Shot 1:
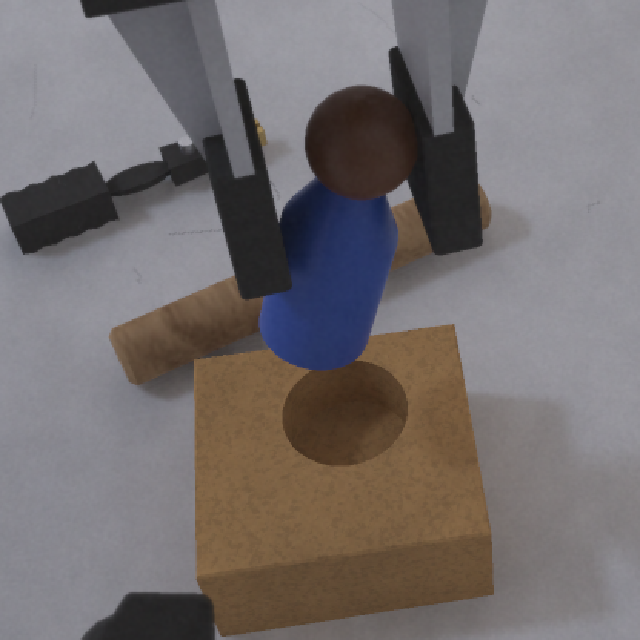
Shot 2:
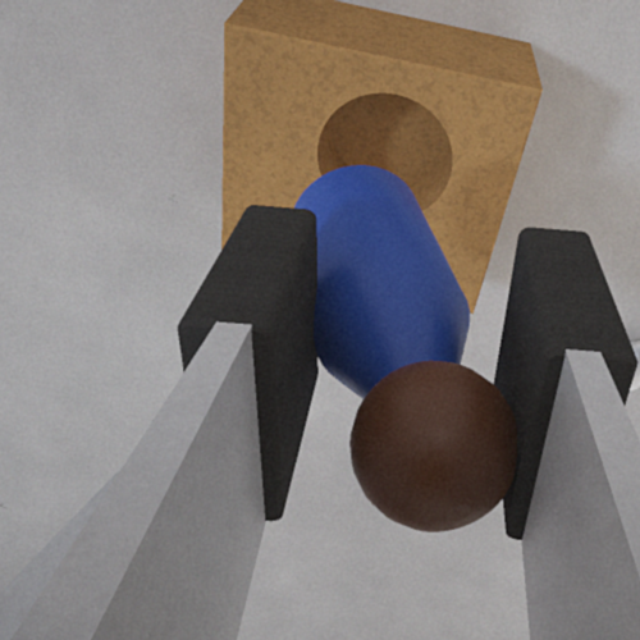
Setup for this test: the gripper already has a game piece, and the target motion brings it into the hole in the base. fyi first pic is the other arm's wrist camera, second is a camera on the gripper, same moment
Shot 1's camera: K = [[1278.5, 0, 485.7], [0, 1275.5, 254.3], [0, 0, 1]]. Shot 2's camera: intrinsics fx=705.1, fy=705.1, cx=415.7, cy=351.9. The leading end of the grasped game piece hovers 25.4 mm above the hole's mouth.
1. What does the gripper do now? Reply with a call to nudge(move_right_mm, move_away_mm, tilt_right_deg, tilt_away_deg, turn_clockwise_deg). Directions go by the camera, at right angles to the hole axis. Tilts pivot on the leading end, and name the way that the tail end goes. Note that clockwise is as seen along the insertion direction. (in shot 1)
nudge(2.6, -1.5, -17, -1, 0)
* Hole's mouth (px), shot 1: (345, 411)
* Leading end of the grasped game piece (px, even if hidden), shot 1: (314, 328)
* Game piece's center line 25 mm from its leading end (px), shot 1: (339, 231)
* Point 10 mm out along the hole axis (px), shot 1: (339, 381)
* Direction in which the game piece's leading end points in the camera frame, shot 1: [-0.26, 0.68, 0.69]
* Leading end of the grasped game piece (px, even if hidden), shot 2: (355, 224)
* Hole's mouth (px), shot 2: (384, 160)
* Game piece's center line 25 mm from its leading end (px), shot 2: (392, 327)
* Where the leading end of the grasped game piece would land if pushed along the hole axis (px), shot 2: (370, 150)
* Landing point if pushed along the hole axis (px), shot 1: (330, 407)
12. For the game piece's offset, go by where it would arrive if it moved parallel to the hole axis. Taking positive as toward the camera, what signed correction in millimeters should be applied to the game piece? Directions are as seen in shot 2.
-1.2 mm
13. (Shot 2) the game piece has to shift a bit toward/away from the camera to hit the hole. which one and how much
away, 1.2 mm
